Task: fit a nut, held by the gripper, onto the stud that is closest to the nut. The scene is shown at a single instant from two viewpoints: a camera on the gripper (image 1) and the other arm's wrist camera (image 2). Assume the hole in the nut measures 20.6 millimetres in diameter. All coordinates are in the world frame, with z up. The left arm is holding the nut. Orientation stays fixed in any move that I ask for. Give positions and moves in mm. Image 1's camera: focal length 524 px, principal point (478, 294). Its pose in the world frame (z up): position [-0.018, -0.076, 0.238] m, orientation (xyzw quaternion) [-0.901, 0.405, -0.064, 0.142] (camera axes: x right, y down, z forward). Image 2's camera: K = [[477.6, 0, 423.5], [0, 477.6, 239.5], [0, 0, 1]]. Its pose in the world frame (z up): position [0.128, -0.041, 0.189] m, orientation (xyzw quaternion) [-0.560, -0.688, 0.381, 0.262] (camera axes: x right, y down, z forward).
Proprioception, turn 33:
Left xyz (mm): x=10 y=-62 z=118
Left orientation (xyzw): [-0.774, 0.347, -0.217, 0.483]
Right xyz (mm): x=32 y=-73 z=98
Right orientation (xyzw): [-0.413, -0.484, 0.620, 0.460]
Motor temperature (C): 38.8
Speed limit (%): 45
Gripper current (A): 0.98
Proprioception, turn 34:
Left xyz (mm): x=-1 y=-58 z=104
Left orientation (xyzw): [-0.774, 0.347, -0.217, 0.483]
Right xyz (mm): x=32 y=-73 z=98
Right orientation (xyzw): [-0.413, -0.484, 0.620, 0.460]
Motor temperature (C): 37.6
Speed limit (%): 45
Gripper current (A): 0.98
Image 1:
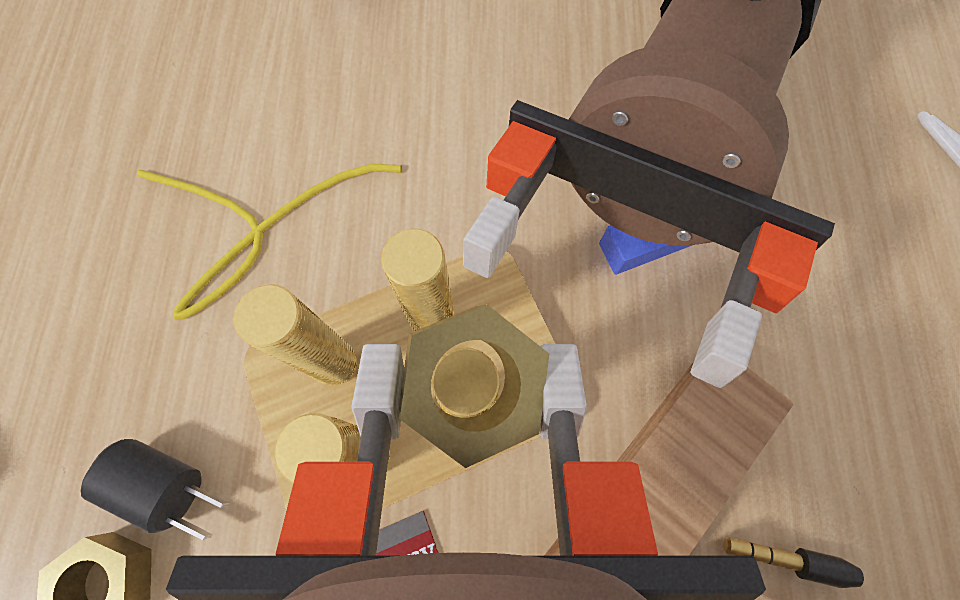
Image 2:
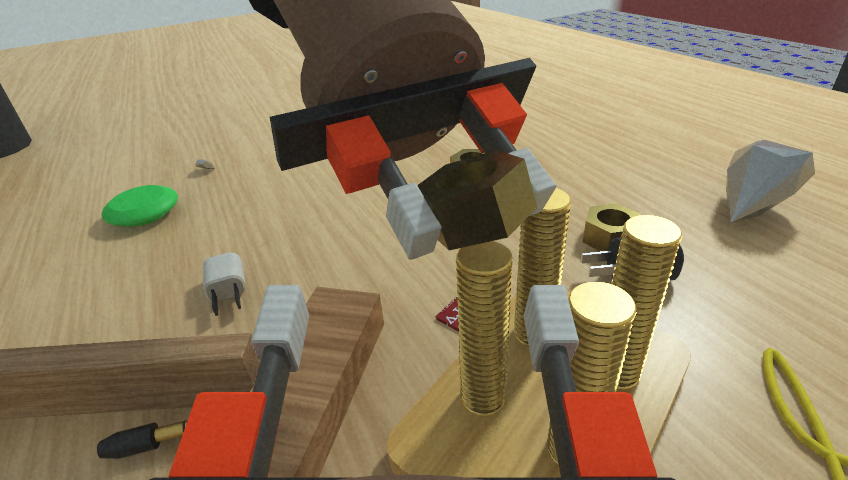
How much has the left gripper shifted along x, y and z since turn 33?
x=-11 y=4 z=-14

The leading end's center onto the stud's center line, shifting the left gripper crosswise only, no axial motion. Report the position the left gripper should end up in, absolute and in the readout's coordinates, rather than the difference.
x=0 y=-57 z=104
